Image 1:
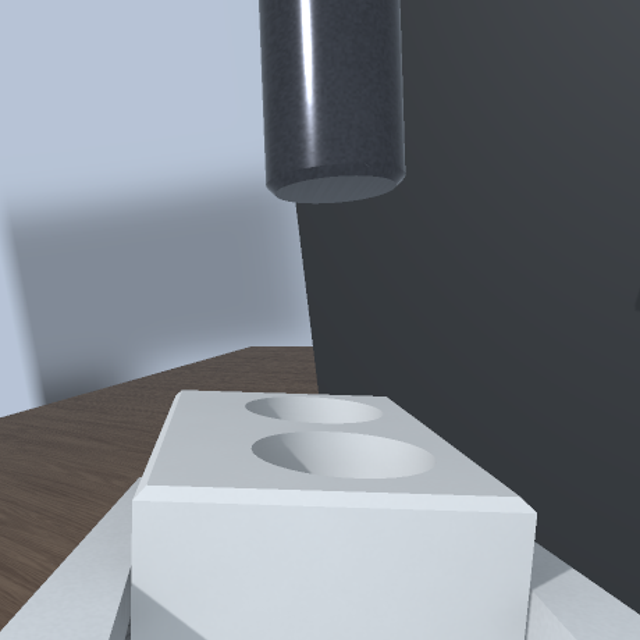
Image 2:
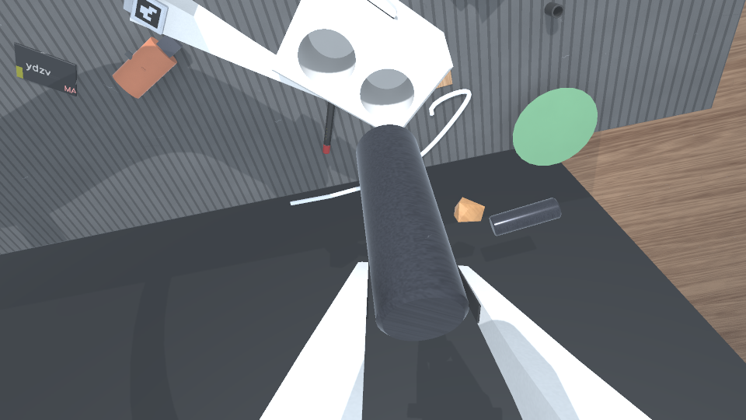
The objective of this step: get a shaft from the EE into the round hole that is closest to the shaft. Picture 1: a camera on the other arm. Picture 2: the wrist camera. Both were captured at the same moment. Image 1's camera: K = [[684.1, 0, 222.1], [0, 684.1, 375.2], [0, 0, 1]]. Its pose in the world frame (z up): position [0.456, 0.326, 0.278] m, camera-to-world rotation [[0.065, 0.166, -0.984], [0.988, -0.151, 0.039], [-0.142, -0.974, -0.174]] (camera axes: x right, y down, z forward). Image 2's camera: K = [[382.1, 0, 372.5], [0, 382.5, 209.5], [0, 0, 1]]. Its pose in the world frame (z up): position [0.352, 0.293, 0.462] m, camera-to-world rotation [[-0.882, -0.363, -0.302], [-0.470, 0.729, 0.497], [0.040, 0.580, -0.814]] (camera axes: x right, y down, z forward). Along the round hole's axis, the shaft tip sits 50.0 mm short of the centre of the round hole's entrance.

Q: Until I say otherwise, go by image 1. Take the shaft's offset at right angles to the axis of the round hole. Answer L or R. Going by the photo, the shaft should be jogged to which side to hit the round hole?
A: L
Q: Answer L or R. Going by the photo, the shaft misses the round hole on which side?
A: R
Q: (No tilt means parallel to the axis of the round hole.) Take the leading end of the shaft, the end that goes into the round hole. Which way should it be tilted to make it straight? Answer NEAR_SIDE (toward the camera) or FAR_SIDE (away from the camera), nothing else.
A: FAR_SIDE
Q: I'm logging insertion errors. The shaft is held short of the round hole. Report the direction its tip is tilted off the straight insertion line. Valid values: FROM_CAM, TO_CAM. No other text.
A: TO_CAM
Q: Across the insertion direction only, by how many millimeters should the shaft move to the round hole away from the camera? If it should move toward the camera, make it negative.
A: -1.5 mm
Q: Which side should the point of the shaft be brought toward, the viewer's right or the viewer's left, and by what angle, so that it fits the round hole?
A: The viewer's left, 5°
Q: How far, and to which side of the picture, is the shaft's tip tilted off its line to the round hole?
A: 5° to the right
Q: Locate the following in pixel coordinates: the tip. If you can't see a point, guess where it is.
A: (334, 190)
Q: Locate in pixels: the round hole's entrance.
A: (313, 408)
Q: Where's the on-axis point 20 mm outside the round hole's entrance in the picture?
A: (317, 323)
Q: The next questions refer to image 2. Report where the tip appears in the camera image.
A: (386, 149)
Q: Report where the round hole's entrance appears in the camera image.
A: (387, 95)
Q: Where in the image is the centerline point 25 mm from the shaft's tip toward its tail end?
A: (393, 181)
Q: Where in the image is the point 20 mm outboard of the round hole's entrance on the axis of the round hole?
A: (387, 112)
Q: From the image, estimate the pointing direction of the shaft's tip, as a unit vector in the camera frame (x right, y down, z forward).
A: [-0.10, -0.70, 0.71]
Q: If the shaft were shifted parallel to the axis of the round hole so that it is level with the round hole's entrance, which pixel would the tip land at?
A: (386, 99)
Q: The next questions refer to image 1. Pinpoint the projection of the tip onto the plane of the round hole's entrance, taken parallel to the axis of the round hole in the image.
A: (323, 408)
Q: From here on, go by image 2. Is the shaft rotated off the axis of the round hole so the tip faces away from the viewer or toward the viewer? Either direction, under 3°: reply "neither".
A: neither
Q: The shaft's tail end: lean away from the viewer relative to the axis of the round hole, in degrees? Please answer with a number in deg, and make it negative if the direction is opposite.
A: 0
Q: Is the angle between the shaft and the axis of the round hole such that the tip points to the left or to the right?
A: Left
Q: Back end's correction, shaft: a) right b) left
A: b
